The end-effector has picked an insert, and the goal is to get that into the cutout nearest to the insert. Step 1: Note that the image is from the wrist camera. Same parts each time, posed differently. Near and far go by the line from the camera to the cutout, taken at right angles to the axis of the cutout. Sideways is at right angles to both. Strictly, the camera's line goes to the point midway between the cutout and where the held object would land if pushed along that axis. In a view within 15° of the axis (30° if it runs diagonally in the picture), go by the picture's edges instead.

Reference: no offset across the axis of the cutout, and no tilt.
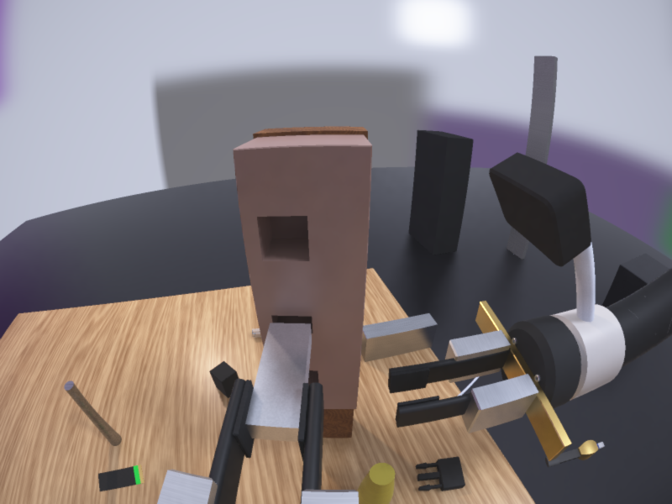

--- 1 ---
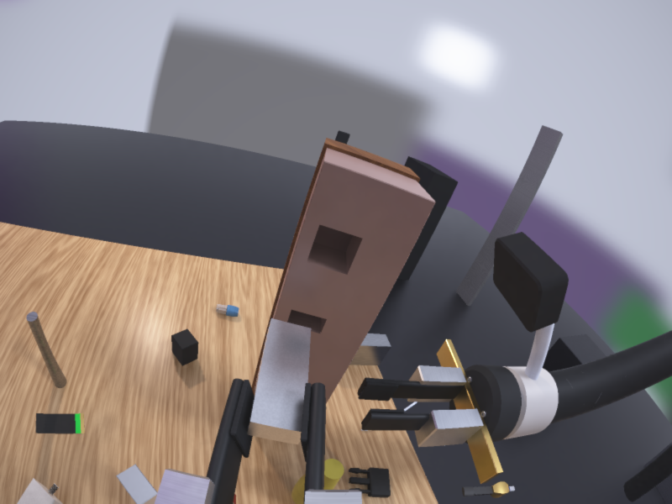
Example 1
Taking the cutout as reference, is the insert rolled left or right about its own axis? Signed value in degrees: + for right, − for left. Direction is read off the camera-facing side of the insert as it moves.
0

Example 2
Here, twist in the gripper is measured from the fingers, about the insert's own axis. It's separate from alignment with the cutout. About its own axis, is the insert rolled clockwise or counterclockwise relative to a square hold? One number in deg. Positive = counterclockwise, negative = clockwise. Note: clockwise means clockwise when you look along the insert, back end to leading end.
-19

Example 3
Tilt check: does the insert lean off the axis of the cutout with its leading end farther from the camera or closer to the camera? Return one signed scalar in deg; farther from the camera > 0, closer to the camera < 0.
0

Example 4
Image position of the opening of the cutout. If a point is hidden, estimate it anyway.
(306, 322)

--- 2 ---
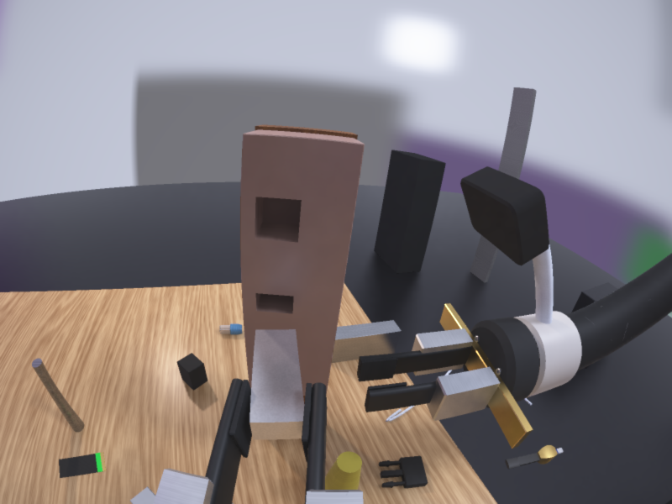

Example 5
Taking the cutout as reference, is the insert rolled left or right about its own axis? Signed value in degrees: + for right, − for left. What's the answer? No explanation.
-2

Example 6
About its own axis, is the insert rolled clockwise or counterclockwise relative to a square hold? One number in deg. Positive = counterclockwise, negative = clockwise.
-4

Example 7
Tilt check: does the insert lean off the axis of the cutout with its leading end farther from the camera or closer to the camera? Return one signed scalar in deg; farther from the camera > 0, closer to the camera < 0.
5

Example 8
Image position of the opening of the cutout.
(274, 303)

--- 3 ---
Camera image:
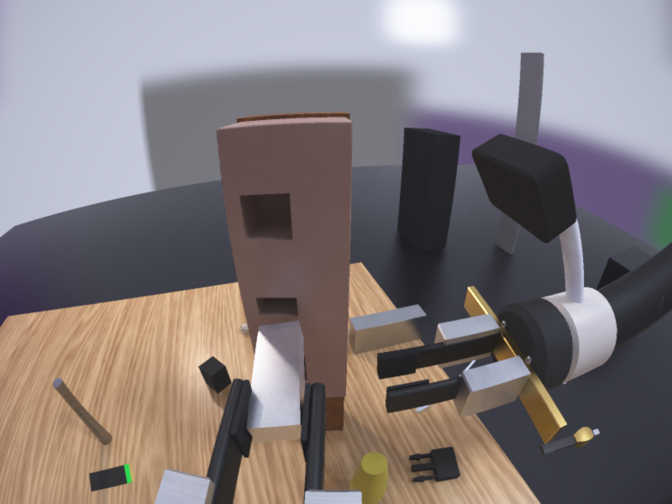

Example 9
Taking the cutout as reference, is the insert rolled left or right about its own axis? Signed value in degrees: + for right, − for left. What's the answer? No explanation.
-8

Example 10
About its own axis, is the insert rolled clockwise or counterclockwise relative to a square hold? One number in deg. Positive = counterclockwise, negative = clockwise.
8

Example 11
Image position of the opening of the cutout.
(277, 307)

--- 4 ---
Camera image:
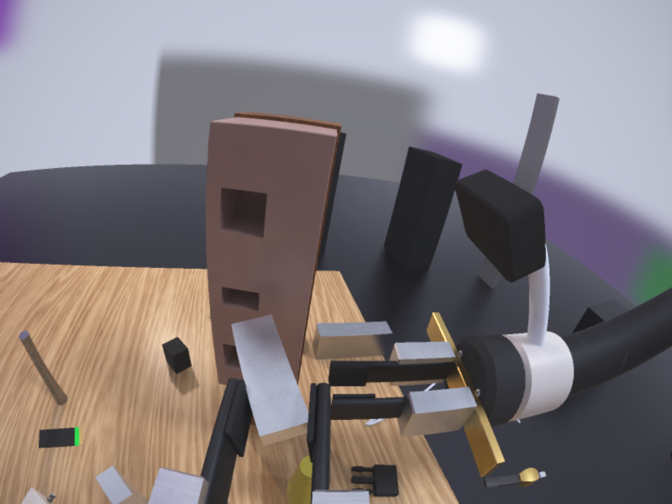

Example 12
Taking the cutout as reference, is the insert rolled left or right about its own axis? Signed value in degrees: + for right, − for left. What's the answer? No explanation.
-10

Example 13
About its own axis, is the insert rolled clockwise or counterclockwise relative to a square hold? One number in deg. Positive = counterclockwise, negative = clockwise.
-2

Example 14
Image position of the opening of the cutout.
(240, 299)

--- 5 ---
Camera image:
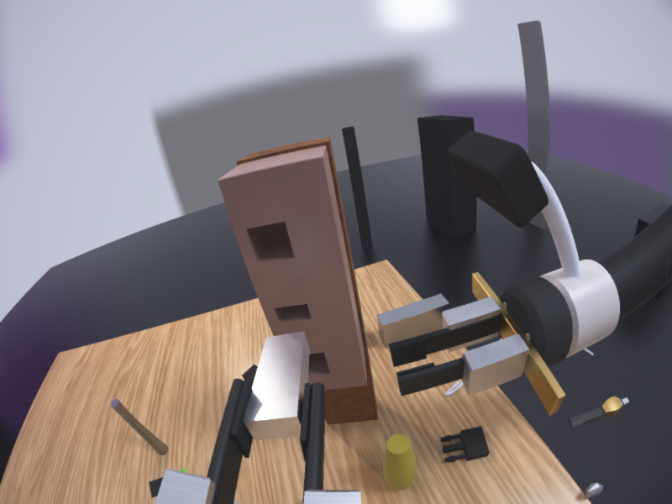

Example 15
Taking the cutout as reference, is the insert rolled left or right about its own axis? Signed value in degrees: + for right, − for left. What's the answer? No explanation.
-1

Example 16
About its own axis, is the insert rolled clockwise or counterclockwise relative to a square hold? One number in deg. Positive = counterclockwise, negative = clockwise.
11

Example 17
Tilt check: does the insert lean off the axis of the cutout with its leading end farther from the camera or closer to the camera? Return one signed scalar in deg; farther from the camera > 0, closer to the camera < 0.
11

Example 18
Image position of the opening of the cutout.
(293, 313)
